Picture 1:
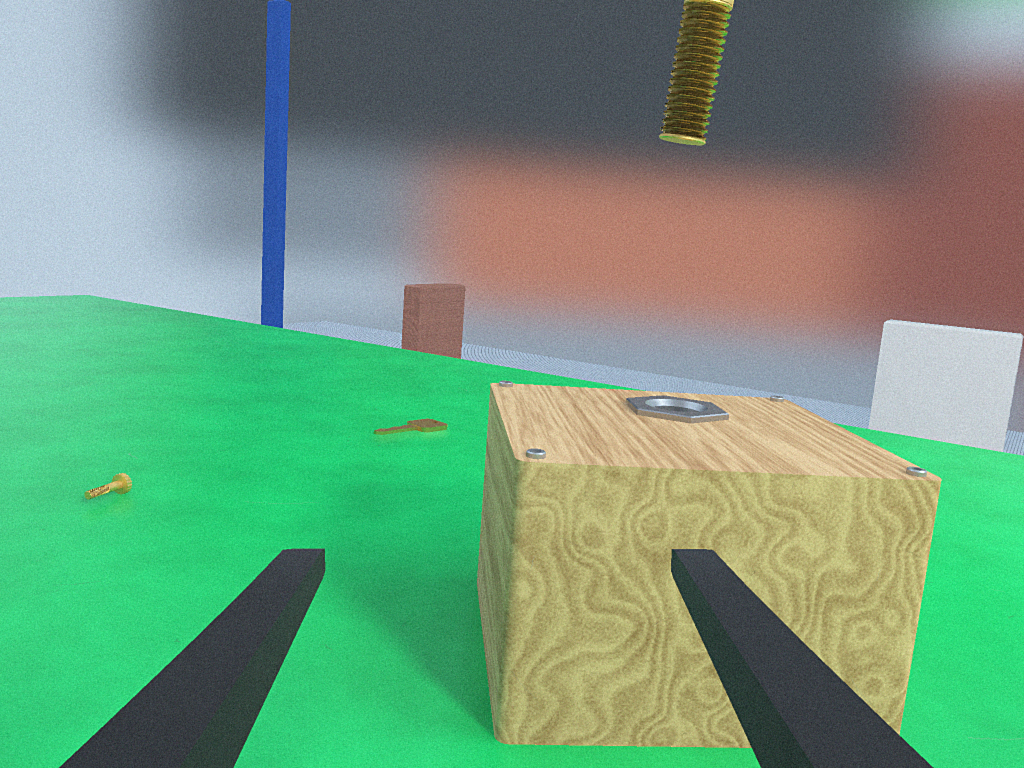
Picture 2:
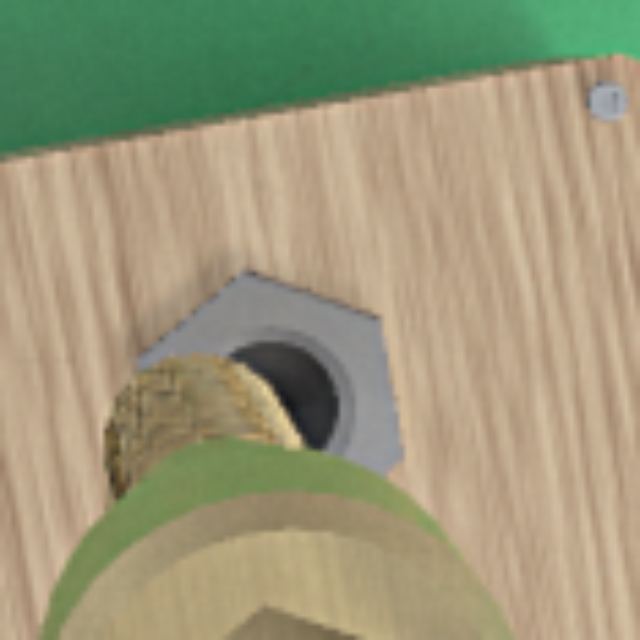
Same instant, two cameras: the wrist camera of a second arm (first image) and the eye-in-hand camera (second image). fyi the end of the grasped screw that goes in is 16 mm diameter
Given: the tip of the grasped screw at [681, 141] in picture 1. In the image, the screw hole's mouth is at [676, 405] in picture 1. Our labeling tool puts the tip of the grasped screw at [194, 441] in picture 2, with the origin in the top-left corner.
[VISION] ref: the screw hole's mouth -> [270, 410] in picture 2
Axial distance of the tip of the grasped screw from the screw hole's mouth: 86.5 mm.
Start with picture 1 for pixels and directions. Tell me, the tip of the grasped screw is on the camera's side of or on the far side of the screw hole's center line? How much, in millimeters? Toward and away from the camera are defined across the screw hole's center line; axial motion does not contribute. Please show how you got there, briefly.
Tip at [681, 141], screw hole at [676, 405]
Gap along the axis ≈ 86.5 mm
Pushed straight in, it lands at [655, 398]
Its miss has a component of 5.0 px away from the camera
Scale that way ≈ 0.53 px/mm
Offset = 5.0 / 0.53 = 9.4 mm
So: Far side, 9.4 mm
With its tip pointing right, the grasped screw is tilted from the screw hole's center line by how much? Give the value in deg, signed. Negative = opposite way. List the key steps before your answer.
Tip at [681, 141]
30 mm back along its center line: [700, 46]
If it were straight, that would be at [691, 46]
The difference has a component of 8.5 px right
At about 3.14 px/mm, that's 8.5 / 3.14 = 2.7 mm
Its rear end leans asin(2.7 / 30) = 5° that way, so its tip points left
So: -5
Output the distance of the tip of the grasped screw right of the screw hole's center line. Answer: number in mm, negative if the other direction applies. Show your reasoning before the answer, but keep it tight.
Tip at [681, 141], screw hole at [676, 405]
Gap along the axis ≈ 86.5 mm
Pushed straight in, it lands at [655, 398]
Its miss has a component of 21.5 px left
Scale that way ≈ 2.97 px/mm
Offset = 21.5 / 2.97 = 7.2 mm
So: -7.2
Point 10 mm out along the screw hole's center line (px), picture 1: [679, 375]
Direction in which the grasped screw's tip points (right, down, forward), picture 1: [-0.16, 0.97, 0.20]
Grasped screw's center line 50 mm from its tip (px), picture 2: [235, 574]
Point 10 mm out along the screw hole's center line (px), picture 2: [270, 422]
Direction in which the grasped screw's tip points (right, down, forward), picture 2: [-0.10, -0.08, 0.99]
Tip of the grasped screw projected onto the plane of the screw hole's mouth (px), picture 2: [219, 329]
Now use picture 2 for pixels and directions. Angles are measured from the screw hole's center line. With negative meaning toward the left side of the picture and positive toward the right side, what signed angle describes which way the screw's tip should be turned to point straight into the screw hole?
+5°
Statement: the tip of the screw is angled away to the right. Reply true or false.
false
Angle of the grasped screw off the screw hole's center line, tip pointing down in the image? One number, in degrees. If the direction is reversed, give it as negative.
-1
